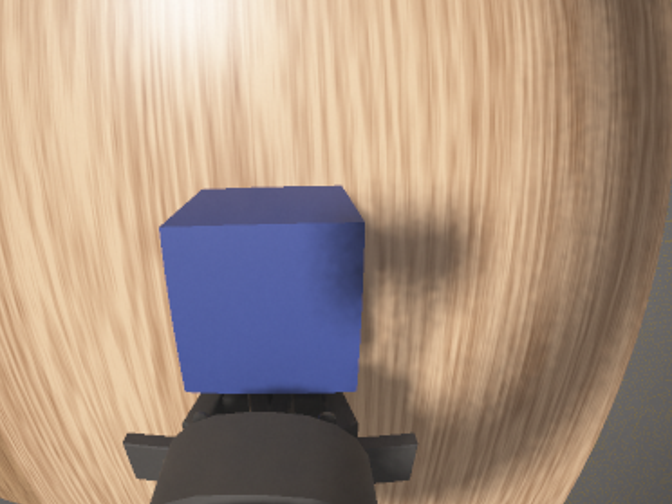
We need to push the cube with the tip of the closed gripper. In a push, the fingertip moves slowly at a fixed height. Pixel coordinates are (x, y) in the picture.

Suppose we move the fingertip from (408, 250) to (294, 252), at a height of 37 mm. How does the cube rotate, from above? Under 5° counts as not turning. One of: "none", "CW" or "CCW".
CCW
